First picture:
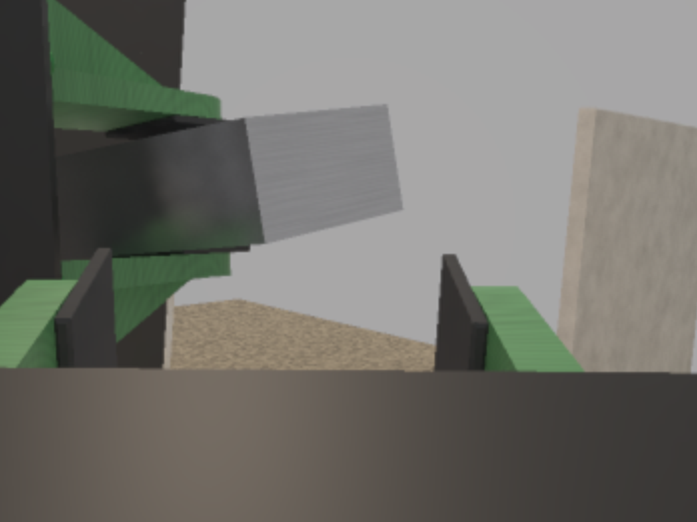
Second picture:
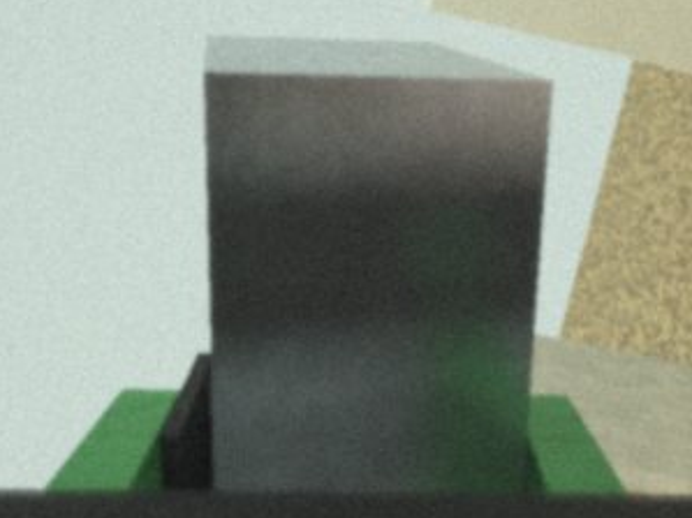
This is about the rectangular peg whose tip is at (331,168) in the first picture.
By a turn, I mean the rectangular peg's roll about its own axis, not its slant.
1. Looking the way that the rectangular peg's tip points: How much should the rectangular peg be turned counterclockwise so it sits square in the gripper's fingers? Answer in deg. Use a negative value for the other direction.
8.2
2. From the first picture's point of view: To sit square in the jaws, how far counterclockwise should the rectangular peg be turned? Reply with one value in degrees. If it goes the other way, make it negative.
-8.2
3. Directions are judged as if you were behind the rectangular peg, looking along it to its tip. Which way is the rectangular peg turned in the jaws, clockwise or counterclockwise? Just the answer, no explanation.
Clockwise
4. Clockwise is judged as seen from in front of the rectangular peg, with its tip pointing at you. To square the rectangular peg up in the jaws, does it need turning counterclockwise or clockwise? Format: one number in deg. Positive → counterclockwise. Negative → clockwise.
-8.2
